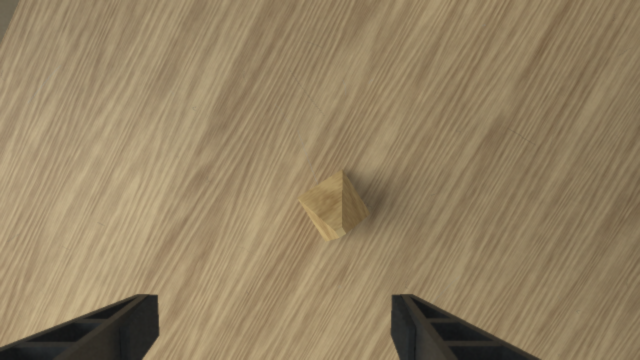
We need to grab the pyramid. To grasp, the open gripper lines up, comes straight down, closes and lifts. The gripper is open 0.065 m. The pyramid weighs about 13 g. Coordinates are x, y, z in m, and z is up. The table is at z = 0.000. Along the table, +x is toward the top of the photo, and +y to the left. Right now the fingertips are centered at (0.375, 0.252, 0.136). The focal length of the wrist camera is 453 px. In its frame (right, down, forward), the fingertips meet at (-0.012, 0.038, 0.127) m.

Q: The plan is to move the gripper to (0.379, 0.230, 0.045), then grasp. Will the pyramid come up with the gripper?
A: Yes
